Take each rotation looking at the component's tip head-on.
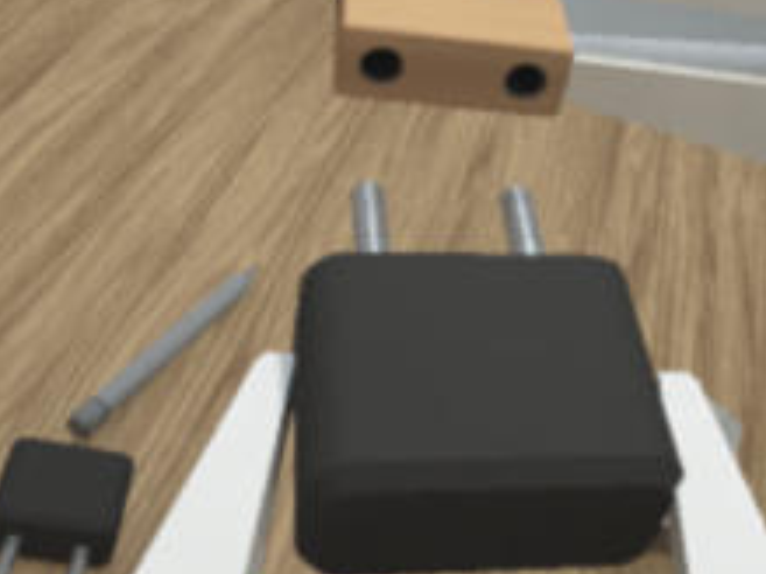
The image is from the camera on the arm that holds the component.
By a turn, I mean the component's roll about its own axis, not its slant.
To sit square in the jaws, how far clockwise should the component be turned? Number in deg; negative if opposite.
+8.6
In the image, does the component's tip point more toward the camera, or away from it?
Away
